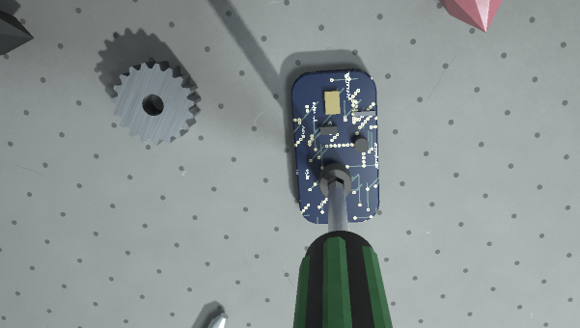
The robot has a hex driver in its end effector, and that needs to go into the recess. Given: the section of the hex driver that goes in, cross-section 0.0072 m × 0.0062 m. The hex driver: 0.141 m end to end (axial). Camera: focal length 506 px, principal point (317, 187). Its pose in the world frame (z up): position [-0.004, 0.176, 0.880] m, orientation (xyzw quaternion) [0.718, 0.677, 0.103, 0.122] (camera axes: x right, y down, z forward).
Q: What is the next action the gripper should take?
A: It's lined up and straight, so slide it straight in.
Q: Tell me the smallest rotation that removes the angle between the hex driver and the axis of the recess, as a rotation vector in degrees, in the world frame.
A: [0, 0, 0]
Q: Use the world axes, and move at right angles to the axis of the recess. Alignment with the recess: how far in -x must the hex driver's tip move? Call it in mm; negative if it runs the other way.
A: -0.1
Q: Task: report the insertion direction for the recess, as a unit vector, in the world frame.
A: [0.00, 0.00, -1.00]
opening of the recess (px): (335, 185)
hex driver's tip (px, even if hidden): (336, 188)
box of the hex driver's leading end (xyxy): [329, 181, 342, 194]
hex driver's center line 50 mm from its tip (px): (338, 234)
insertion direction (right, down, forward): [0.02, -0.31, 0.95]
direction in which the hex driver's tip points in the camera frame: [0.02, -0.32, 0.95]
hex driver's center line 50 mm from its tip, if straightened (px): (338, 234)
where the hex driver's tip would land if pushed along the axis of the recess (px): (335, 184)
